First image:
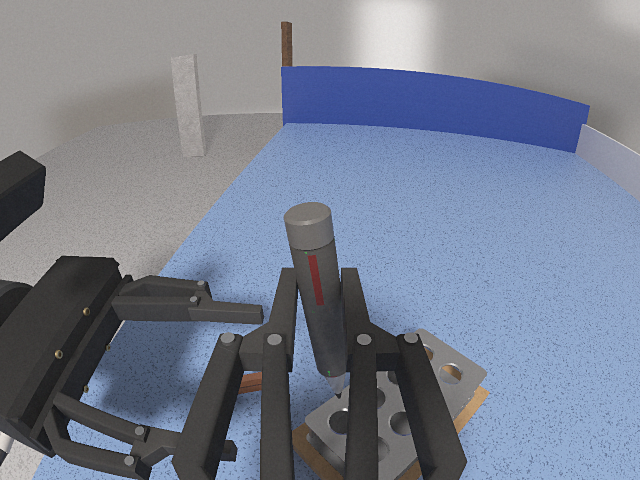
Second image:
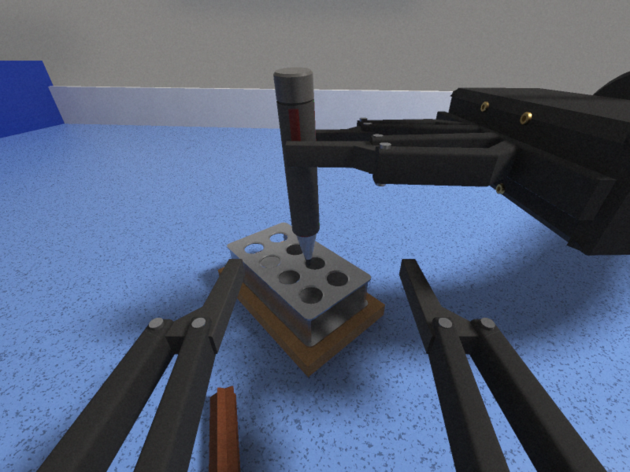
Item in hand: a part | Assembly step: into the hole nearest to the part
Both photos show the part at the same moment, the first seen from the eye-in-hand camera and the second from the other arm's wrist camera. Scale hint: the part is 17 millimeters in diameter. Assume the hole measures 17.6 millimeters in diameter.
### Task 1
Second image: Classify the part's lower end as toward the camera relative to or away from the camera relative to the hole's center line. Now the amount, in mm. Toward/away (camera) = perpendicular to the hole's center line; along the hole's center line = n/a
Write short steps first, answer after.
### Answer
The second image: lower end at (309, 265), hole at (311, 294)
The first image: lower end at (339, 397), hole at (342, 421)
Let g be the gap along the axis, d the offset away from the second image's camera, and s the offset to the right in the second image
s ≈ -1.1 mm
In the second image it looks 19.3 mm out along the axis: 0.72 g + 0.69 d = 19.3
In the first image it looks -3.7 mm across the axis (right is positive): 0.99 d + 0.17 s = -3.7
Solving: g = 30.2 mm, d = -3.5 mm
So: toward, 3.5 mm
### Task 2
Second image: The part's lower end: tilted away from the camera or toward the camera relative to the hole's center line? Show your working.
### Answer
If it were straight, the part would be seen about 52° from end-on
It's seen about 44° from end-on
Its top leans 52 - 44 = 8° toward the camera, so its lower end points away from the camera
So: away
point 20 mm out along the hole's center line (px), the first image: (344, 407)
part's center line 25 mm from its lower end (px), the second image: (306, 237)
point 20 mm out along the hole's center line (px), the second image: (310, 273)
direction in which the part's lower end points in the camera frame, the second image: [0.03, 0.77, 0.64]
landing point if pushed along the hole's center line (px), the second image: (309, 297)
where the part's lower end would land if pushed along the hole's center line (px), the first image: (337, 420)
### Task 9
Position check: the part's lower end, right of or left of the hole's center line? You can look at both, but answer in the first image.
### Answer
left
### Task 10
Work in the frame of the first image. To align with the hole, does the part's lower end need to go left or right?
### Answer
right
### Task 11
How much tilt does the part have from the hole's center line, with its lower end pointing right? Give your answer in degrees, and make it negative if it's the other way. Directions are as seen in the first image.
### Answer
8
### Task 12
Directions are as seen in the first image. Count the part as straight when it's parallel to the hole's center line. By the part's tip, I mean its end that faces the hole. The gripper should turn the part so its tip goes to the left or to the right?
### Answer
So the tip goes to the left.
